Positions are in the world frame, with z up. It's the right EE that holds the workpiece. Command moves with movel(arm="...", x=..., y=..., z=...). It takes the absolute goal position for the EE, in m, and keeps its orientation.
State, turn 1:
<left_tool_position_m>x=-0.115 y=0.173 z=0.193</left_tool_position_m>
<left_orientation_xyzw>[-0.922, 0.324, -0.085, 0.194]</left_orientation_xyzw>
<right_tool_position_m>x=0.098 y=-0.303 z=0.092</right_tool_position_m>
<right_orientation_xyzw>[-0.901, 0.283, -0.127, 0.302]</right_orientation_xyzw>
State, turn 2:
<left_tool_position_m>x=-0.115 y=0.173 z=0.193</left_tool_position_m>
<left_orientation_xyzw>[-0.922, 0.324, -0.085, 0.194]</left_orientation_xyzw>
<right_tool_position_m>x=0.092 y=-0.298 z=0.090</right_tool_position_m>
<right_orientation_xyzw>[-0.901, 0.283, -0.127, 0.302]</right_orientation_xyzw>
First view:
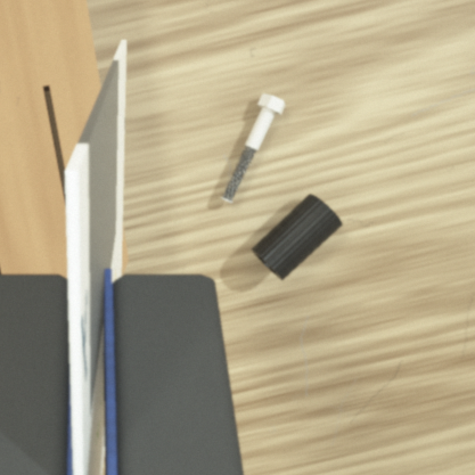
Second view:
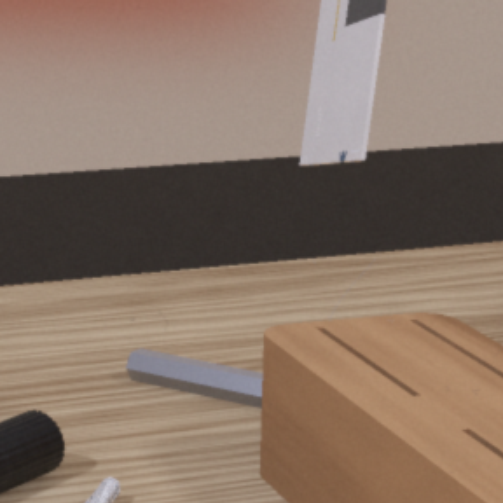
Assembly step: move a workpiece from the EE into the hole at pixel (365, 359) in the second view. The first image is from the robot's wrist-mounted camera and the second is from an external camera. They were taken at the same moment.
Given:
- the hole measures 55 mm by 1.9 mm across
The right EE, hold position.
movel(arm="right", x=0.092, y=-0.298, z=0.090)
